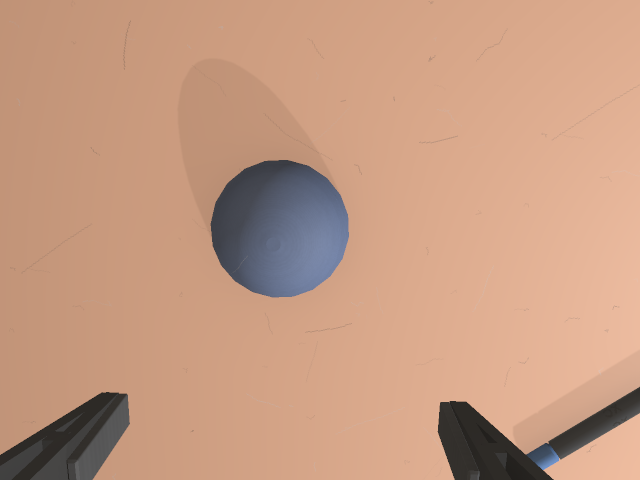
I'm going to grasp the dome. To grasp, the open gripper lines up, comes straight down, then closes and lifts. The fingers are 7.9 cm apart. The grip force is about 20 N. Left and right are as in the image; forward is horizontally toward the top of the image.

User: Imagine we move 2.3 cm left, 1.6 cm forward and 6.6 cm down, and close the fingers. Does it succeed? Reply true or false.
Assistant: false
